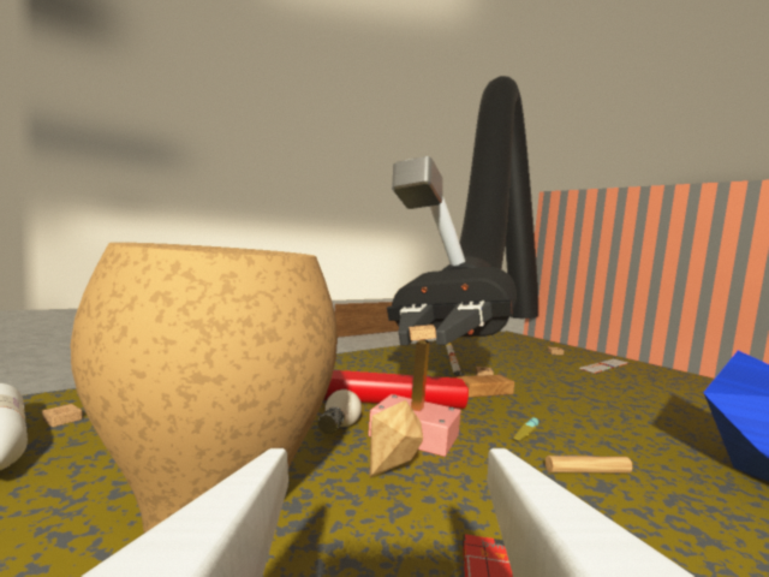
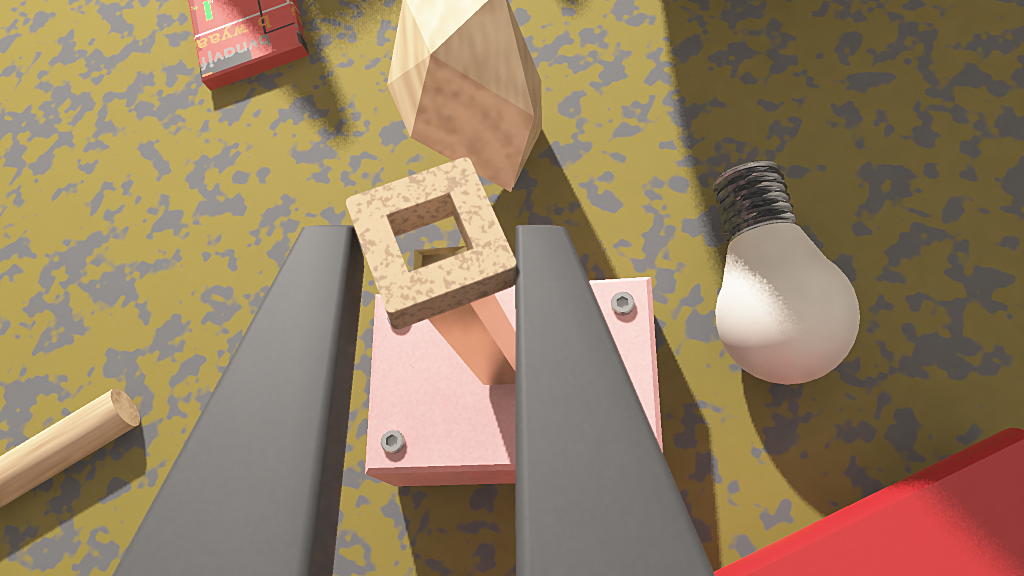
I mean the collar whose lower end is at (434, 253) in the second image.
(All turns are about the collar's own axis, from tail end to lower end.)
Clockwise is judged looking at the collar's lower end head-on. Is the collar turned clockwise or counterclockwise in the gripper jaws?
Clockwise
